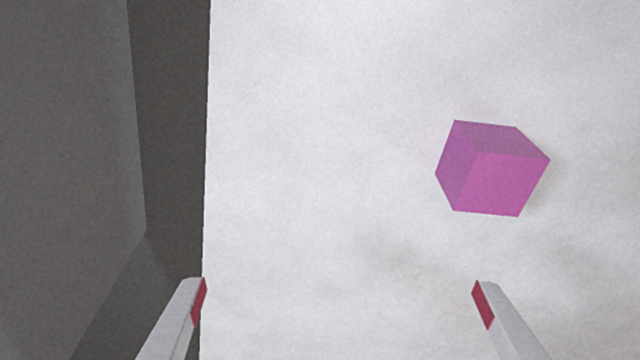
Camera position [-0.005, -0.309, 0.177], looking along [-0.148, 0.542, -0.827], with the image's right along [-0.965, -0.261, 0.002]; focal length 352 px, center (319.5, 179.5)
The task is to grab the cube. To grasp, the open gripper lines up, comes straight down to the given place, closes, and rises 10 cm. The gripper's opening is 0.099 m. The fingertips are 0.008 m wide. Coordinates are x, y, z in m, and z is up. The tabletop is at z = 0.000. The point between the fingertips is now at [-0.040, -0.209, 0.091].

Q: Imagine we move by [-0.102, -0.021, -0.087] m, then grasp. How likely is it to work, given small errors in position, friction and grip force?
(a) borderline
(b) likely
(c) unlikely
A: b

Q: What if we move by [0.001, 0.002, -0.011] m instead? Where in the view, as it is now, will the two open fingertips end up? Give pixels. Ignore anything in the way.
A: [210, 263] and [457, 267]

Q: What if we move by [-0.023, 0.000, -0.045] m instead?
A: [278, 215] and [481, 219]

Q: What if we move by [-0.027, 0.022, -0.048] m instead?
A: [279, 245] and [466, 248]
